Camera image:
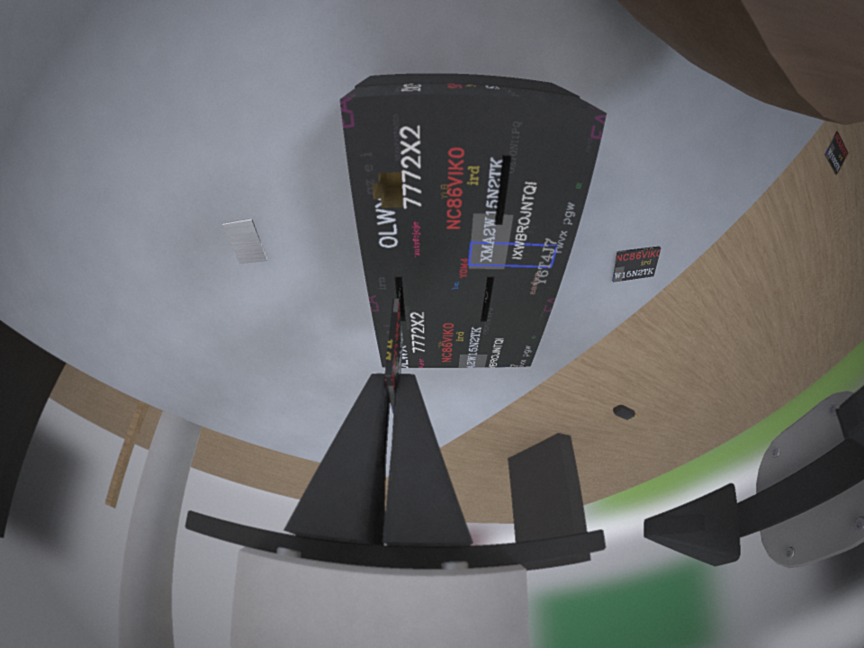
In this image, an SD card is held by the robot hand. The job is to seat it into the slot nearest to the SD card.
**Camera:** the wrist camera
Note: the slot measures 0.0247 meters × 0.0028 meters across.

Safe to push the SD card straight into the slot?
Yes. It's lined up and straight, so guide it straight in.
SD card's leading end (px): (398, 321)
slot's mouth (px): (400, 300)
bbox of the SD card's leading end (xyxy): [392, 298, 403, 341]
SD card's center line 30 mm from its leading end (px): (392, 391)
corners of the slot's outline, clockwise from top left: (394, 276), (402, 276), (405, 321), (399, 321)
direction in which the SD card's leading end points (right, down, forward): [0.00, -0.74, 0.67]
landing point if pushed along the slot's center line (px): (400, 300)
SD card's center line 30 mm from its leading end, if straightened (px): (392, 391)
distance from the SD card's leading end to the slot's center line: 0 mm
